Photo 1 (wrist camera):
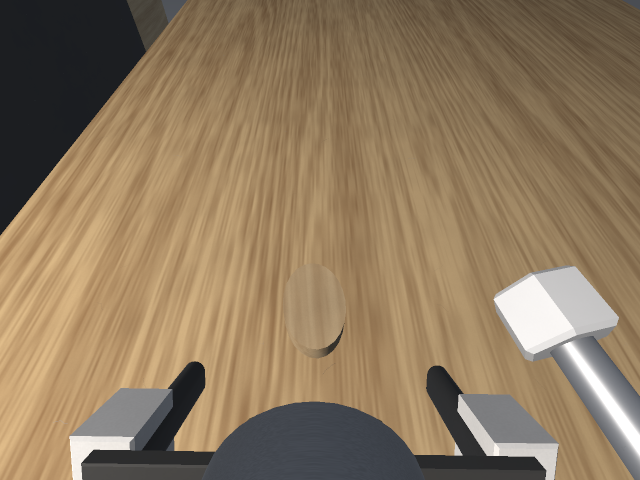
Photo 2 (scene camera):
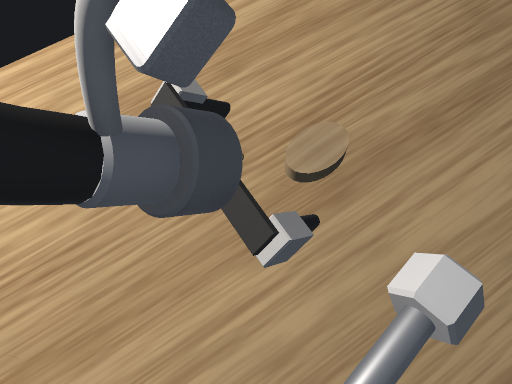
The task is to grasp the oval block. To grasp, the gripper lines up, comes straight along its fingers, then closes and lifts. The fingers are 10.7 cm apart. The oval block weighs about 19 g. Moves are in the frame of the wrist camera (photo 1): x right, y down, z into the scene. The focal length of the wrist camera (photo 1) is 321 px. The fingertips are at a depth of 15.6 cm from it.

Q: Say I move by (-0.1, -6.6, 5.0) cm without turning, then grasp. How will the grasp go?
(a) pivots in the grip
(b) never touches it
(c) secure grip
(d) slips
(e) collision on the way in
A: b

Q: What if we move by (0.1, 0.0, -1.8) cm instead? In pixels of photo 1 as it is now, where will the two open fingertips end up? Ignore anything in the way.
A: (193, 394) and (441, 398)

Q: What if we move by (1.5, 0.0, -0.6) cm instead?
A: (232, 382) and (461, 386)
